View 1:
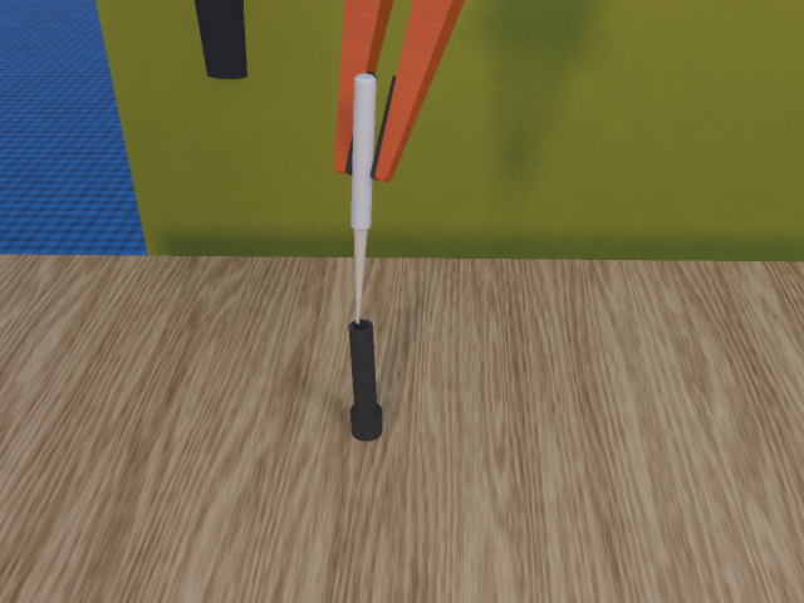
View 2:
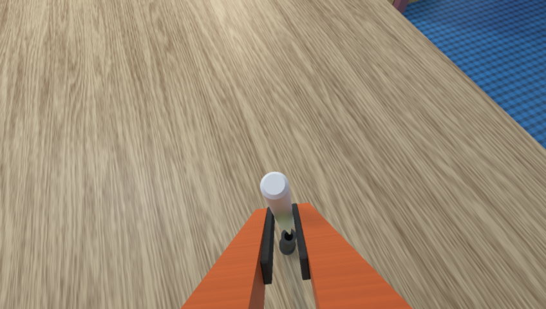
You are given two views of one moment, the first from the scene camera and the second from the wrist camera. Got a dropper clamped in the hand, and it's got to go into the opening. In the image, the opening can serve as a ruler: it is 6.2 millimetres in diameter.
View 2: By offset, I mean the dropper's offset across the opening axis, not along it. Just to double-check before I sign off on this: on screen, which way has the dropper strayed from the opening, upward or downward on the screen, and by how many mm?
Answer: Upward, 1.3 mm
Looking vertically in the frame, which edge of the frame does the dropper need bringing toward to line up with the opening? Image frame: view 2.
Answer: The bottom edge
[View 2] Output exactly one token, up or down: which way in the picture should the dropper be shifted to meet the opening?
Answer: down
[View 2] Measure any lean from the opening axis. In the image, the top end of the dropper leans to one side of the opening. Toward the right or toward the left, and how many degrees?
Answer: Toward the left, 3.8°
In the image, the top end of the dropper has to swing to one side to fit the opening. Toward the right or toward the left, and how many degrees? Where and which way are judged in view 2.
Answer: Toward the right, 3.8°
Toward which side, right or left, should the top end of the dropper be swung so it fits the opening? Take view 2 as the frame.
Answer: right
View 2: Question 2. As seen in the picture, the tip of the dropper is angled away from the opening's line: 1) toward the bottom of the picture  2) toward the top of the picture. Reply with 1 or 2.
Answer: 2
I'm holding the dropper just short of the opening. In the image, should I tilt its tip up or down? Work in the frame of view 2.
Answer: Down
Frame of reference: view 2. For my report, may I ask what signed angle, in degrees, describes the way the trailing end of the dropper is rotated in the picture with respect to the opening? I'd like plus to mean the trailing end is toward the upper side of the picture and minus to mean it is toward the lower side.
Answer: -2.2°
